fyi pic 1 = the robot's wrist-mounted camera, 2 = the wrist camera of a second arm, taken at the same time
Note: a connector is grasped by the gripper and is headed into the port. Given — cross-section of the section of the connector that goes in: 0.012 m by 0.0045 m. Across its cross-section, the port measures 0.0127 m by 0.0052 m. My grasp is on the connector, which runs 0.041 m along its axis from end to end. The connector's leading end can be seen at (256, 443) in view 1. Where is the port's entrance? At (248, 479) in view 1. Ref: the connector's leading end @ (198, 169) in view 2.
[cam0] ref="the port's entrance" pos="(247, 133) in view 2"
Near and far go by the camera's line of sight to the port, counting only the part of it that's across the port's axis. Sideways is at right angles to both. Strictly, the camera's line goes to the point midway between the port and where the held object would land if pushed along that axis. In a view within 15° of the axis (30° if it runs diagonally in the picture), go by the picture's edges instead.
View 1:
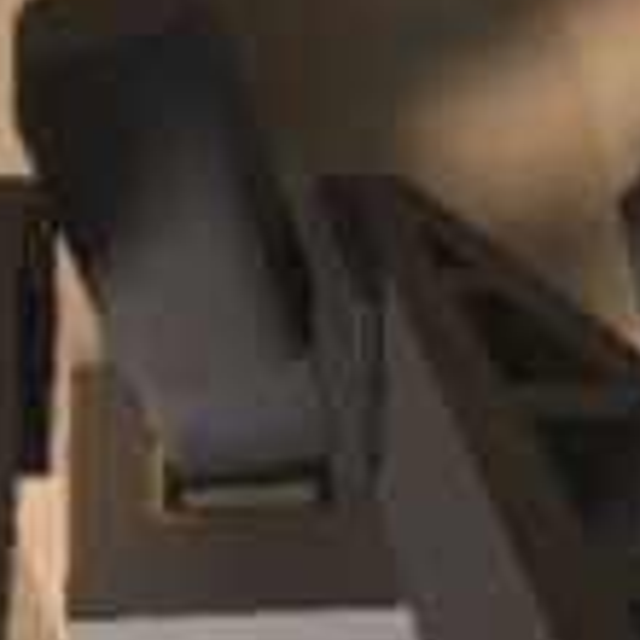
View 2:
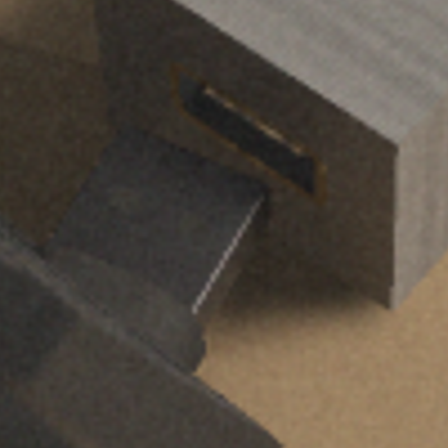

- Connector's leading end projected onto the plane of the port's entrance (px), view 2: (240, 125)
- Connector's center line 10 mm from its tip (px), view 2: (131, 277)
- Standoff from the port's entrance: 4.8 mm
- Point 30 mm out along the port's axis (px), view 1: (236, 187)
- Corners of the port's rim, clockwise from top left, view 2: (177, 67), (316, 159), (317, 198), (181, 108)
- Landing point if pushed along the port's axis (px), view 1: (258, 484)
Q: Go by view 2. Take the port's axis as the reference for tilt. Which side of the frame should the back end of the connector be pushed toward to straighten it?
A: Left
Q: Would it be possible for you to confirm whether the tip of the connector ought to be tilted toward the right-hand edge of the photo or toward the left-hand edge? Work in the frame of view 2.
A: It ought to be tilted toward the right-hand edge.
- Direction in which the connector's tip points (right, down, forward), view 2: [0.43, -0.80, 0.41]
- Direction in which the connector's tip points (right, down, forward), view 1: [0.27, 0.77, 0.57]
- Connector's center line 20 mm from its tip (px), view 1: (188, 255)
